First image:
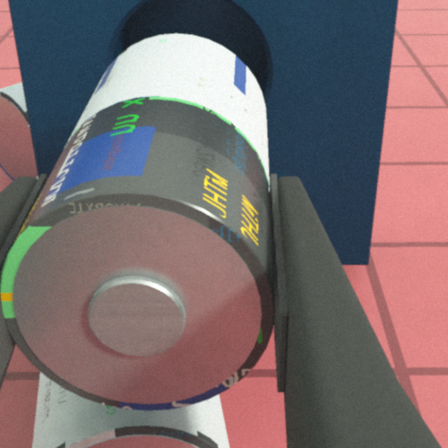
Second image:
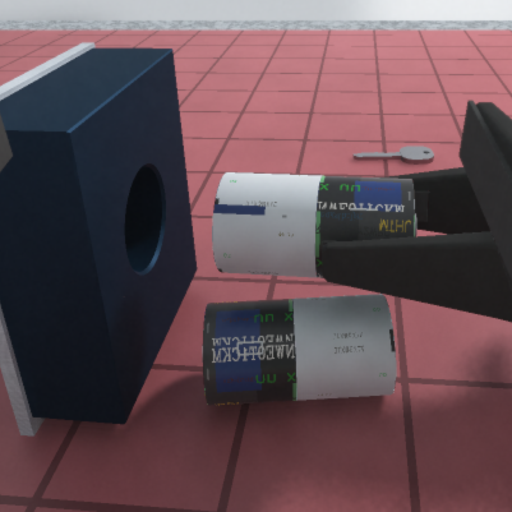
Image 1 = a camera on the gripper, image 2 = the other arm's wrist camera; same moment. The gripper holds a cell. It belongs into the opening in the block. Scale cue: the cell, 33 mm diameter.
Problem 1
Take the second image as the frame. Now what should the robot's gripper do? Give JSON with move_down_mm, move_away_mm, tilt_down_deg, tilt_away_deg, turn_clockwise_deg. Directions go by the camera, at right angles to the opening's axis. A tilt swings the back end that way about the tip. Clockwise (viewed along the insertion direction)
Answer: {"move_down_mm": 0.0, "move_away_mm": 0.1, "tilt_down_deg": 0, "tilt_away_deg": 0, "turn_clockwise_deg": 0}

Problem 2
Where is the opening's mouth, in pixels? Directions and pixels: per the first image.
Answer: [190, 73]

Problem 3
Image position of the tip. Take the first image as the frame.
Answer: [180, 118]

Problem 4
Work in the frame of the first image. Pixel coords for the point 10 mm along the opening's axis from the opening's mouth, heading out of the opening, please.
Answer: [187, 89]

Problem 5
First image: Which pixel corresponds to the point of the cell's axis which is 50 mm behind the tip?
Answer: [149, 263]

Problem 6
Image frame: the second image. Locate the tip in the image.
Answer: [224, 222]

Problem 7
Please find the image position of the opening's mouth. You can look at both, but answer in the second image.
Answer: [147, 218]

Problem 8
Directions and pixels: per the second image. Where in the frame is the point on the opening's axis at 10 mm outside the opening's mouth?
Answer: [176, 220]

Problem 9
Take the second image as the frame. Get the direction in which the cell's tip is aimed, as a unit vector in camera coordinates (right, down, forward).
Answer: [-0.99, -0.03, 0.12]

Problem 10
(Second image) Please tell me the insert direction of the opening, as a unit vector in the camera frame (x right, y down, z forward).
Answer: [-0.99, -0.03, 0.11]

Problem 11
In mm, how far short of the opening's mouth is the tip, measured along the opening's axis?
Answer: 26.6 mm

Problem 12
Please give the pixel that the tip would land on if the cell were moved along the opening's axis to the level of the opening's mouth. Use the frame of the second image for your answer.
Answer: [147, 218]

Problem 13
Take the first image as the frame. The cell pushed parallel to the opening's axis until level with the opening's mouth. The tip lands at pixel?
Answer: [189, 73]

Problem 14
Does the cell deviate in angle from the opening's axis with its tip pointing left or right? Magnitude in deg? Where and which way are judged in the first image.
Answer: 0°
